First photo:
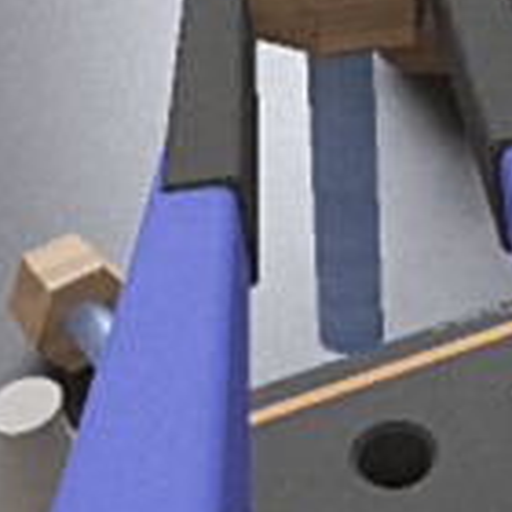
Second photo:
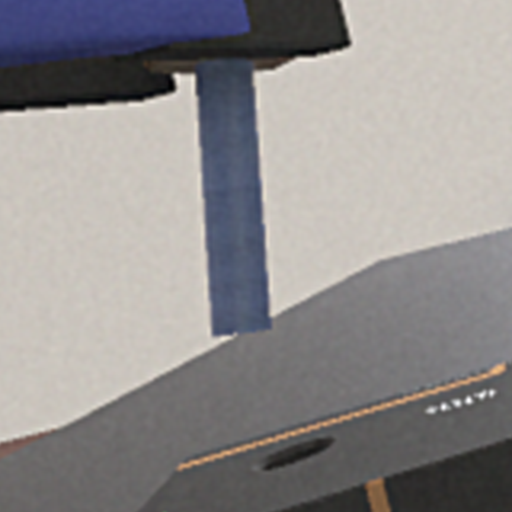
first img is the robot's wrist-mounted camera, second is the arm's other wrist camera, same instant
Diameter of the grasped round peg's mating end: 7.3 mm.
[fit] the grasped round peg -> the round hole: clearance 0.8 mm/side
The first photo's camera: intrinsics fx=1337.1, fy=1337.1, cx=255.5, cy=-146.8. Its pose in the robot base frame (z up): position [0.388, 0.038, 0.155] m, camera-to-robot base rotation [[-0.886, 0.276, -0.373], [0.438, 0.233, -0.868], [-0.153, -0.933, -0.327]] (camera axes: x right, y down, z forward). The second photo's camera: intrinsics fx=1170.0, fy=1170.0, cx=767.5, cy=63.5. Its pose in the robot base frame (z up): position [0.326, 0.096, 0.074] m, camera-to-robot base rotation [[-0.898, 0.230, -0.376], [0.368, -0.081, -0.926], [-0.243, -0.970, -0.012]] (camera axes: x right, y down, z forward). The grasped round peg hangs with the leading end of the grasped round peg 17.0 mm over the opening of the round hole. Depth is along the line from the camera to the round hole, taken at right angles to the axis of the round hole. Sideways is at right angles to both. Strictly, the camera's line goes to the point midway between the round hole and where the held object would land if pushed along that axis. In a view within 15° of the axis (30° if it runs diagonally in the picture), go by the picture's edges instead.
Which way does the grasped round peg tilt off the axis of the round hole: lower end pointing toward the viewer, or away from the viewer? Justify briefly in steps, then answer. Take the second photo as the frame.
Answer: If it were straight, the grasped round peg would be seen about 84° from end-on
It's seen about 88° from end-on
Its upper end leans 88 - 84 = 4° away from the viewer, so its lower end points toward the viewer
So: Toward
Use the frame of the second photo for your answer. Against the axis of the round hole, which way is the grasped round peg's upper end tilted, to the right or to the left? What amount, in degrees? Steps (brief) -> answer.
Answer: Lower end at (241, 333)
30 mm back along its center line: (226, 106)
If it were straight, that would be at (184, 110)
The difference has a component of 42.1 px to the right
At about 8.37 px/mm, that's 42.1 / 8.37 = 5.0 mm
Its upper end leans asin(5.0 / 30) = 10° that way, so its lower end points to the left
So: 10 deg right
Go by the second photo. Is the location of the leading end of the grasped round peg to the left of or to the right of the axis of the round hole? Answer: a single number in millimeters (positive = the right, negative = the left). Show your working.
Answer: Lower end at (241, 333), round hole at (294, 453)
Gap along the axis ≈ 17.0 mm
Pushed straight in, it lands at (274, 458)
Its miss has a component of 21.2 px to the left
Scale that way ≈ 8.52 px/mm
Offset = 21.2 / 8.52 = 2.5 mm
So: -2.5
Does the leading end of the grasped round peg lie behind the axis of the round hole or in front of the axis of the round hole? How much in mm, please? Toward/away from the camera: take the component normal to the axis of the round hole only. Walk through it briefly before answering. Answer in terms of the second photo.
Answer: The second photo: lower end at (241, 333), round hole at (294, 453)
The first photo: lower end at (350, 337), round hole at (394, 454)
Let g be the gap along the axis, d the offset away from the second photo's camera, and s the offset to the right in the second photo
s ≈ -2.5 mm
In the second photo it looks 16.9 mm out along the axis: 0.98 g + 0.21 d = 16.9
In the first photo it looks -2.8 mm across the axis (right is positive): -0.49 d + 0.87 s = -2.8
Solving: g = 17.0 mm, d = 1.3 mm
So: 1.3 mm behind
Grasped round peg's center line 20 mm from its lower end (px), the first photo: (344, 167)
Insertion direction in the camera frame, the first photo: [0.15, 0.93, 0.33]
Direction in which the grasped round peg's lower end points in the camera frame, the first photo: [0.05, 0.98, 0.18]
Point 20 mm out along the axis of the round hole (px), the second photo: (256, 305)
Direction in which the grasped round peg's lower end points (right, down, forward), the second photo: [0.13, 0.98, -0.14]
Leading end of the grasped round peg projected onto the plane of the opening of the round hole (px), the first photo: (370, 457)
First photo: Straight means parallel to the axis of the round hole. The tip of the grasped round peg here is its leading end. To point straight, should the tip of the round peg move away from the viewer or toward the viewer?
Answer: away
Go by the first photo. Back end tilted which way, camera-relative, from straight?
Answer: Away from the camera.
